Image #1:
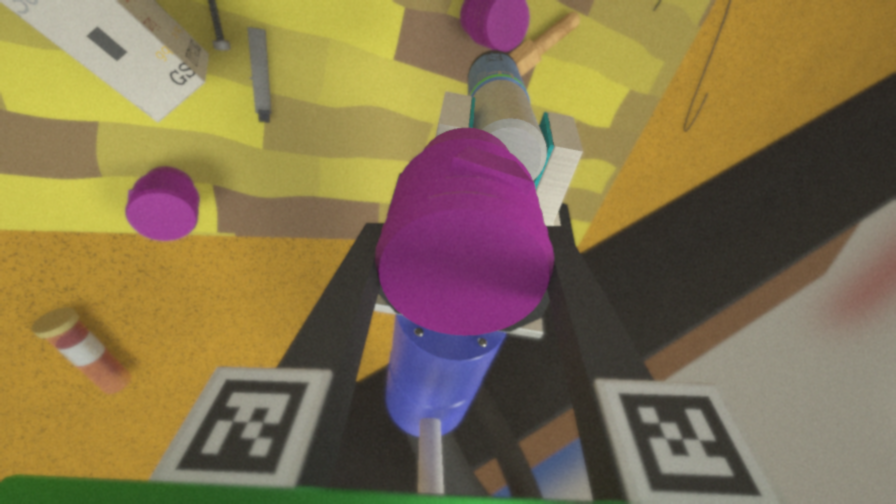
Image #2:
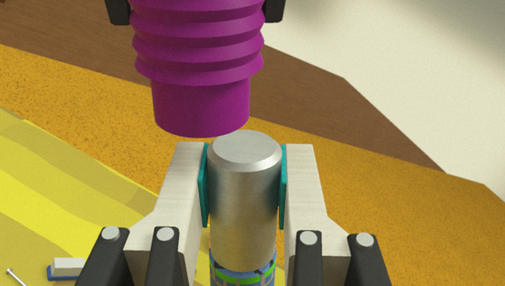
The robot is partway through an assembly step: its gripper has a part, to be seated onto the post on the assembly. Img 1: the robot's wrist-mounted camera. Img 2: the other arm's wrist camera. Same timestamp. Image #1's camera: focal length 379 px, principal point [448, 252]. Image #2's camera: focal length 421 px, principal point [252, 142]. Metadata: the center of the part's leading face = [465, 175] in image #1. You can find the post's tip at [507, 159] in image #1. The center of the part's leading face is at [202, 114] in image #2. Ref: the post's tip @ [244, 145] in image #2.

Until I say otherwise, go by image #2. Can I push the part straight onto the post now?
Not yet. Move the part 14 mm to the right and 1 mm away from the viewer. Then slide it straight on.
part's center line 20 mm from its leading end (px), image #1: [464, 211]
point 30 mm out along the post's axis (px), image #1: [516, 209]
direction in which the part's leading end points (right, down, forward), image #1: [0.05, -0.62, 0.78]
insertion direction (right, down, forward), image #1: [0.05, -0.62, 0.78]
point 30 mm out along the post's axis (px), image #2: [246, 59]
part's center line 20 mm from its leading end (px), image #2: [199, 54]
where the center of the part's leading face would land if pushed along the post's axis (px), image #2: [203, 147]
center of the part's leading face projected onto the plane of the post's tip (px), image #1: [465, 158]
